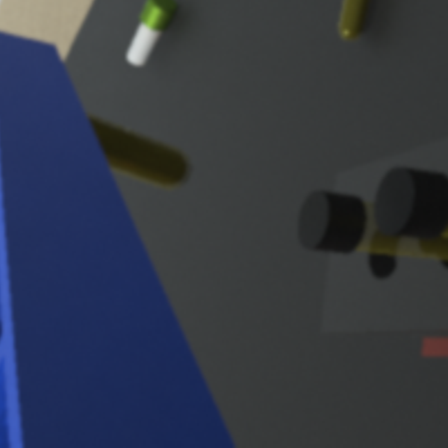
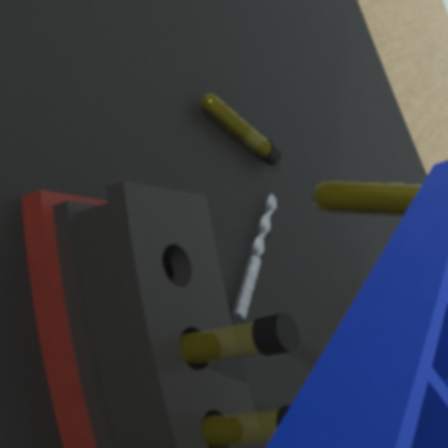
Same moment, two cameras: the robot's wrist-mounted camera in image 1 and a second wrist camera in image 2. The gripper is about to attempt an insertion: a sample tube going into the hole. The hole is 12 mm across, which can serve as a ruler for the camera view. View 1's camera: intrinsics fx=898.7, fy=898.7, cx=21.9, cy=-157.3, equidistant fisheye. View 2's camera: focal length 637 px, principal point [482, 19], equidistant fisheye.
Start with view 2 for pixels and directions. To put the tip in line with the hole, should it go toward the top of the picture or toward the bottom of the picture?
down
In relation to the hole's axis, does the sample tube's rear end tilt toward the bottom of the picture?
yes
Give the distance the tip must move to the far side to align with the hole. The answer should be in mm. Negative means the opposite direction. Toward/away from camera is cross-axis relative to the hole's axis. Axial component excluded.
-12.9
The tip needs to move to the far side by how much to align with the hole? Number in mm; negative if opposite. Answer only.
-12.9
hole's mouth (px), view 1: [385, 249]
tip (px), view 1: [185, 173]
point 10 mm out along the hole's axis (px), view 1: [342, 245]
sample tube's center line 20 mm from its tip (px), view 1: [104, 143]
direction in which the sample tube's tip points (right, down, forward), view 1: [0.83, 0.45, 0.33]
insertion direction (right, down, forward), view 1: [0.96, 0.27, 0.10]
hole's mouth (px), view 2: [177, 265]
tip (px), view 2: [313, 195]
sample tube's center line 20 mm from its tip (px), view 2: [386, 199]
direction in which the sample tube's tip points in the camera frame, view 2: [-0.98, 0.04, 0.18]
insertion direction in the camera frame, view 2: [-0.93, 0.35, 0.12]
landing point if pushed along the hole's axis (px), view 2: [196, 230]
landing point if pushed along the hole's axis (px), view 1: [361, 202]
